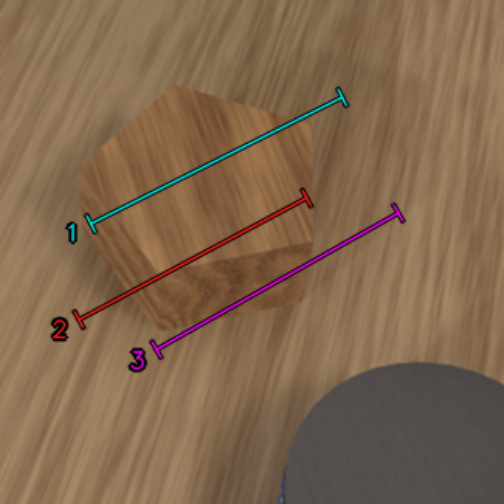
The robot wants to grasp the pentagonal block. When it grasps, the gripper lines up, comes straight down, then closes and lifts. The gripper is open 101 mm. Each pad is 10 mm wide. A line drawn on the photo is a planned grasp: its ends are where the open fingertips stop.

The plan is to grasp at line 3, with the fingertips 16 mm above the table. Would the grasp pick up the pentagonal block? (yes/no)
no
